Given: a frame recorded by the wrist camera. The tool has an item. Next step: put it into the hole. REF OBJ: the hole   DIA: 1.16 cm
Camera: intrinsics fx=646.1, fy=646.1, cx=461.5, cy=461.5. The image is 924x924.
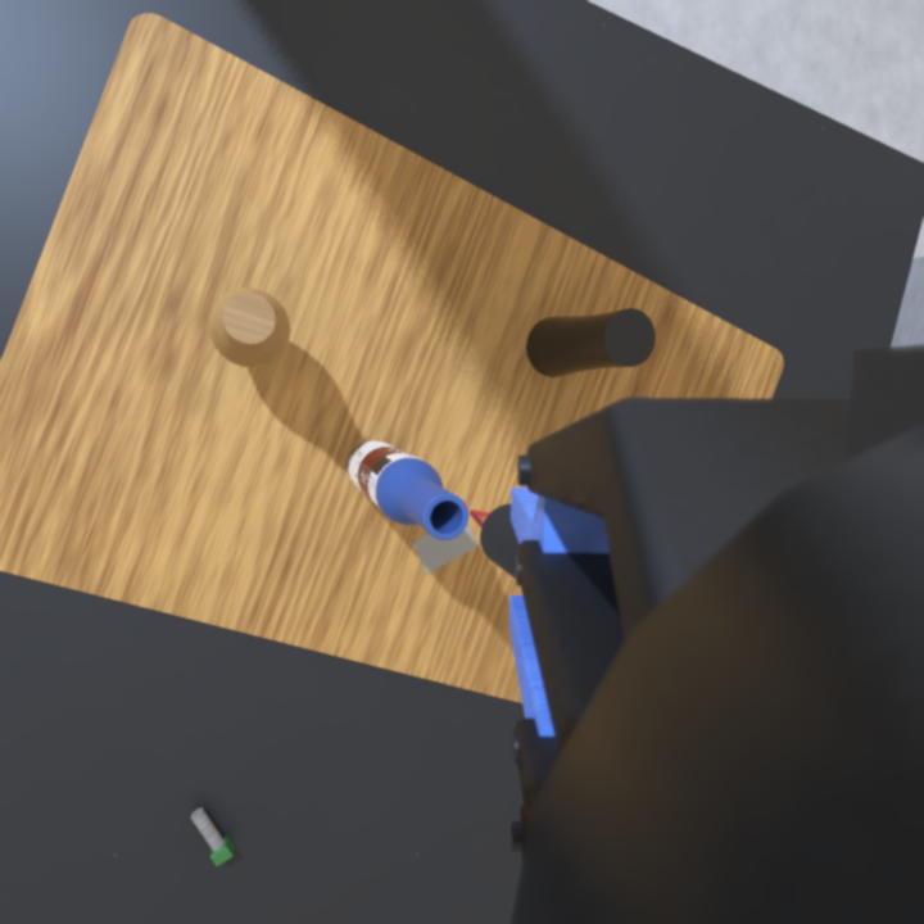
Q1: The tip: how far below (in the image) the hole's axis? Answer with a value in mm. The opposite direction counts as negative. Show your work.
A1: Tip at (472, 512), hole at (446, 517)
Gap along the axis ≈ 6.8 mm
Pushed straight in, it lands at (466, 508)
Its miss has a component of 7.3 px toward the top of the picture
Scale that way ≈ 2.91 px/mm
Offset = 7.3 / 2.91 = 2.5 mm
Answer: -2.5
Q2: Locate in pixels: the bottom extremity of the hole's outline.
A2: (446, 534)
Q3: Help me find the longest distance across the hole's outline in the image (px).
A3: 34 px
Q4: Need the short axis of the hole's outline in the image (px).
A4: 32 px
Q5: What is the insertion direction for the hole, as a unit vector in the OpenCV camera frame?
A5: [-0.30, -0.11, 0.95]
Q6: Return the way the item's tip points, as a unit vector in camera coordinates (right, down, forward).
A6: [-0.29, -0.11, 0.95]
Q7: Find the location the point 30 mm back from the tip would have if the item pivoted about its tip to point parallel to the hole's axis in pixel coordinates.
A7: (505, 532)
